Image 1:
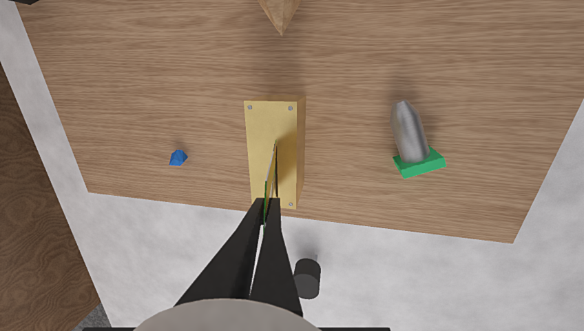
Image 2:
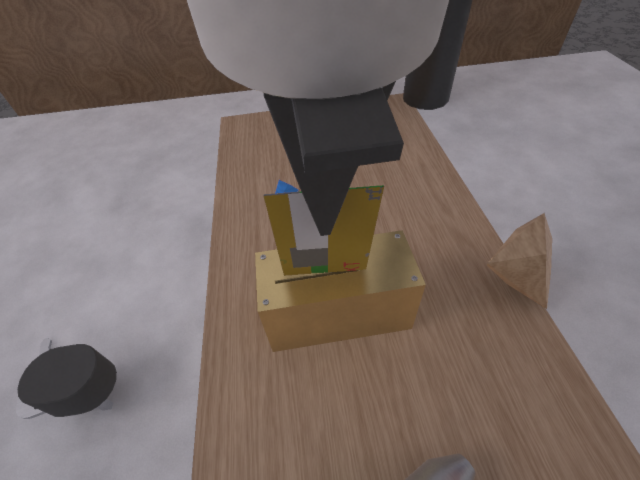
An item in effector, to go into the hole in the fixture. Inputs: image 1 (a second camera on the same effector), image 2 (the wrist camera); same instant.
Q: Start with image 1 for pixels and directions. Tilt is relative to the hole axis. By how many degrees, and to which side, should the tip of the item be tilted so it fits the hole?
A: 10.7° to the right

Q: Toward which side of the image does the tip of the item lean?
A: Left

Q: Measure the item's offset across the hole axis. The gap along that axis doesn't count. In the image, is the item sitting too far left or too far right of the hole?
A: Left

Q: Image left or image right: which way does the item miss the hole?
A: Image left

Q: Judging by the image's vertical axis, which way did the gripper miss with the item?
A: Up

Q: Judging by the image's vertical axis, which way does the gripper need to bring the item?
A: Down

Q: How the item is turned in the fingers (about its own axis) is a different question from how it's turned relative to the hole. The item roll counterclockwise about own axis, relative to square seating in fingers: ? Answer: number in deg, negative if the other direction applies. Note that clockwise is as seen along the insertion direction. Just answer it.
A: -4.7

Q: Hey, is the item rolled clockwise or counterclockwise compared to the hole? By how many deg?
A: clockwise, 4.7 deg

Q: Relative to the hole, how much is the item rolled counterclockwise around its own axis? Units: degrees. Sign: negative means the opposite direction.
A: -4.7
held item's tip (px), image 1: (274, 167)
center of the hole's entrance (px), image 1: (276, 172)
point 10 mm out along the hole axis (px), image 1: (273, 176)
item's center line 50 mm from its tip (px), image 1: (269, 192)
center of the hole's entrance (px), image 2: (317, 275)
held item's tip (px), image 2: (325, 272)
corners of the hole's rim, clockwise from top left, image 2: (276, 281), (357, 268), (357, 270), (276, 283)
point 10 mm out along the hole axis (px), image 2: (316, 266)
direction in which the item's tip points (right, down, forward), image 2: [0.03, 0.51, 0.86]
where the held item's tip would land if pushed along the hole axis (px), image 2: (325, 272)
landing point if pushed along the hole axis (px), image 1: (274, 166)

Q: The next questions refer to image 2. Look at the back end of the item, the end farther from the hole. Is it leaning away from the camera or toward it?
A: Toward it

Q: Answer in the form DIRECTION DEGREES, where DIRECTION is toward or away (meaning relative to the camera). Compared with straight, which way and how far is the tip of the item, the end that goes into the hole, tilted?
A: away 10.7
